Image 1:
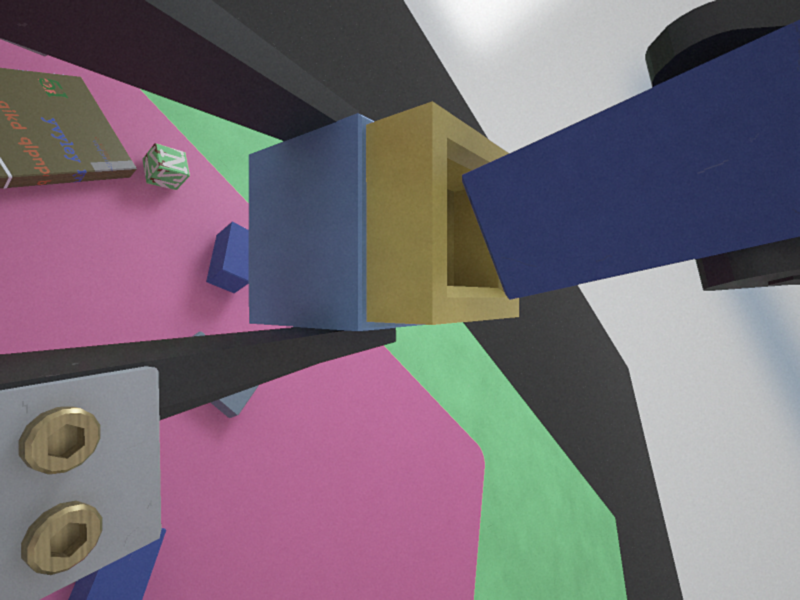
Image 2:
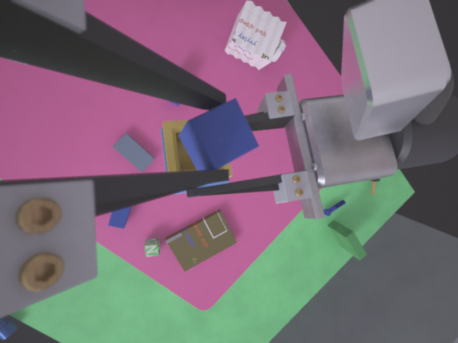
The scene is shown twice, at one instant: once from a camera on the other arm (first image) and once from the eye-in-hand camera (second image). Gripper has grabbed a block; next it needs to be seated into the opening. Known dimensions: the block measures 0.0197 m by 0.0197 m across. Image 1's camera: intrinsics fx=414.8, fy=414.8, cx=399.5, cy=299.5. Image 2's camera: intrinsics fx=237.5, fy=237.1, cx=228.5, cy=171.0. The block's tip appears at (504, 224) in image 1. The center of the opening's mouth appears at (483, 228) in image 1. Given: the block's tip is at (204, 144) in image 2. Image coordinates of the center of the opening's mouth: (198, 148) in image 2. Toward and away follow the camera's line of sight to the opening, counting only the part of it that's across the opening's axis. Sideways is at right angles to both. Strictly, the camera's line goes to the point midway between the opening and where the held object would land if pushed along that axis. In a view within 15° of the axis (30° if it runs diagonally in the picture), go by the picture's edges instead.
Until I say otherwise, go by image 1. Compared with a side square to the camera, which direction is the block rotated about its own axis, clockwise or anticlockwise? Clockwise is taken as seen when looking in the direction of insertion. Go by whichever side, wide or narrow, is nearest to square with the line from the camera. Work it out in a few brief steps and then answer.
Across its tip, its midline runs from (485, 171) to (523, 275)
Square to the camera, that would run from (488, 170) to (521, 277)
So it's rolled about 7° anticlockwise
=> Anticlockwise
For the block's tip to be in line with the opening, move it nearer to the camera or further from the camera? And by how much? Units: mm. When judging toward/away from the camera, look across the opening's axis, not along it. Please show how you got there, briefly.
Image 1: tip at (504, 224), opening at (483, 228)
Image 2: tip at (204, 144), opening at (198, 148)
Let g be the gap along the axis, d the offset away from image 1's camera, and s the offset downward in image 1
s ≈ -0.2 mm
In image 1 it looks 3.5 mm out along the axis: 0.9 g + 0.44 d = 3.5
In image 2 it looks 2.5 mm across the axis (right is positive): -0.79 d - 0.61 s = 2.5
Solving: g = 5.4 mm, d = -3.0 mm
=> Further, 3.0 mm
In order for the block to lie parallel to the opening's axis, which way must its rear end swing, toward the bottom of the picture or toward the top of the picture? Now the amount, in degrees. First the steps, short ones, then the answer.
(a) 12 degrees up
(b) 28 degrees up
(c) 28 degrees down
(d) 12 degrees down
Tip at (504, 224)
30 mm back along its center line: (731, 146)
If it were straight, that would be at (738, 197)
The difference has a component of 52.7 px toward the top of the picture
At about 8.49 px/mm, that's 52.7 / 8.49 = 6.2 mm
Its rear end leans asin(6.2 / 30) = 12° that way, so its tip points toward the bottom of the picture
=> d
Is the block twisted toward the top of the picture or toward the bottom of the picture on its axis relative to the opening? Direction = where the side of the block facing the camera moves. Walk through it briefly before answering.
Across its tip, its midline runs from (485, 171) to (523, 275)
Matched to the opening, that would run from (494, 172) to (515, 278)
So it's rolled about 22° toward the bottom of the picture
=> Down
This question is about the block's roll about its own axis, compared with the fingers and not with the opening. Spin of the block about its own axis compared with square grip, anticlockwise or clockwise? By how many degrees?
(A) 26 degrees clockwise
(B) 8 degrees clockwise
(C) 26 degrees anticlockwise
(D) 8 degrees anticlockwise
C
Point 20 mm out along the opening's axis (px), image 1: (605, 214)
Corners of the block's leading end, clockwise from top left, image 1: (461, 180), (504, 164), (538, 258), (505, 295)
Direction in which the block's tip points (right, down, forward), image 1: [-0.75, 0.20, 0.62]
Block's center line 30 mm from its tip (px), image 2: (219, 137)
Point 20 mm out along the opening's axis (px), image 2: (202, 136)
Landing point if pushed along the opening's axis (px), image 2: (203, 147)
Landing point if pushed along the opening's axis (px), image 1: (475, 227)
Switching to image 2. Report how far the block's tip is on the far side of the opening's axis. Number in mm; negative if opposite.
1.8
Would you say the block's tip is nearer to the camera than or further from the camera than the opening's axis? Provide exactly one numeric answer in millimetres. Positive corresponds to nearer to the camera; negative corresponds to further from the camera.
-1.8
